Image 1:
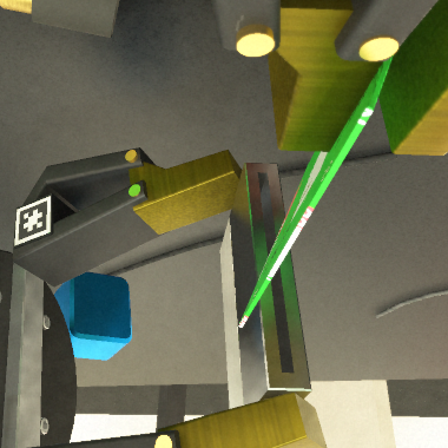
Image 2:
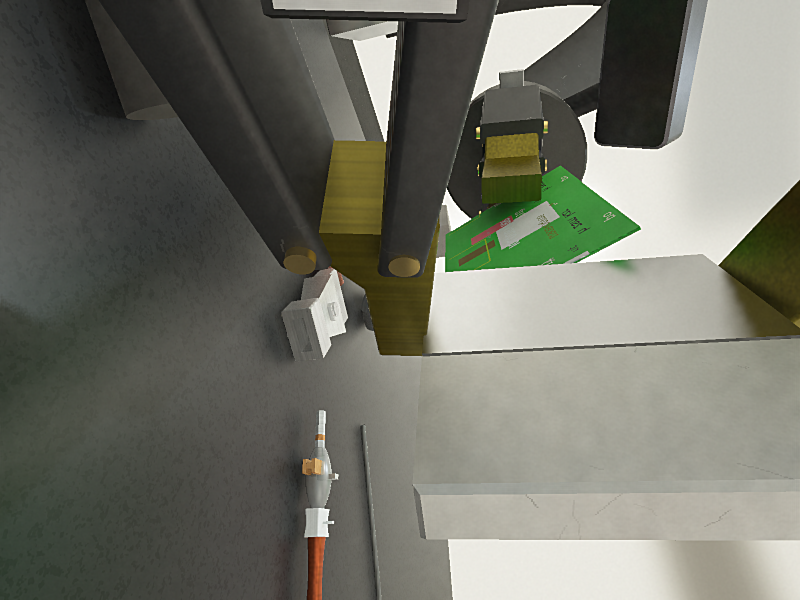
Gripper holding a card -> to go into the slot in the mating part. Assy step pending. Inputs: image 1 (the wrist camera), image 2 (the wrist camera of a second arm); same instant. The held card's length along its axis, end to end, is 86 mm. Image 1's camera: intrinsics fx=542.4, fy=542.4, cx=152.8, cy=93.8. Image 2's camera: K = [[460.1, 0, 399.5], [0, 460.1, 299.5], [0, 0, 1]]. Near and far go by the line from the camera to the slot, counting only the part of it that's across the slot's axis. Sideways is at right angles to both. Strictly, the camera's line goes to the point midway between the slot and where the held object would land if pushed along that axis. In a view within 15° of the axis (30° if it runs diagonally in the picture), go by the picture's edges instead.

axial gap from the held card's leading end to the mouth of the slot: 3.0 mm
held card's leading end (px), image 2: [535, 283]
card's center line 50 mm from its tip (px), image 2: [511, 226]
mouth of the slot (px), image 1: [273, 260]
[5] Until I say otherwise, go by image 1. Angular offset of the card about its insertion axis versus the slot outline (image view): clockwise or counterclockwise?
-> clockwise
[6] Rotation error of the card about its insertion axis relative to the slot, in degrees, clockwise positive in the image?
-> +27
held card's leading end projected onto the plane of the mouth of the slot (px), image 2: [538, 288]
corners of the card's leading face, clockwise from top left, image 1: [305, 169], [308, 170], [243, 323], [240, 321]
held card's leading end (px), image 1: [277, 238]
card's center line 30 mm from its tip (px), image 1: [309, 181]
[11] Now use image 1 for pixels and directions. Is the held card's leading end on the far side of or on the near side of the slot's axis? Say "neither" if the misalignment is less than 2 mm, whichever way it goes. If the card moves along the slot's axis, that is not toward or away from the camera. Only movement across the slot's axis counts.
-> far side
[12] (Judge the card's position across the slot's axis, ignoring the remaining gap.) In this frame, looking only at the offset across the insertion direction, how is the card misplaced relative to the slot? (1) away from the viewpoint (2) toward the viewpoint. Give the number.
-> 1
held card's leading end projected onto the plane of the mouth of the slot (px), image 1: [275, 243]
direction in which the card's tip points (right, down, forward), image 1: [-0.07, 0.64, 0.76]
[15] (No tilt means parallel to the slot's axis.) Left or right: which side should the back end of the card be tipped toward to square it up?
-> Left
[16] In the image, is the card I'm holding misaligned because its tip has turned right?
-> No
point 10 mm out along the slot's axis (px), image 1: [281, 244]
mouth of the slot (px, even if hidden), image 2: [558, 282]
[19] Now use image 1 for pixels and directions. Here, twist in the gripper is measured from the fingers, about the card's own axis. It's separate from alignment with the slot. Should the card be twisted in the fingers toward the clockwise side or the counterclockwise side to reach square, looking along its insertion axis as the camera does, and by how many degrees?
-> the counterclockwise side, 27 degrees
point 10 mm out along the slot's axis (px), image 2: [550, 266]
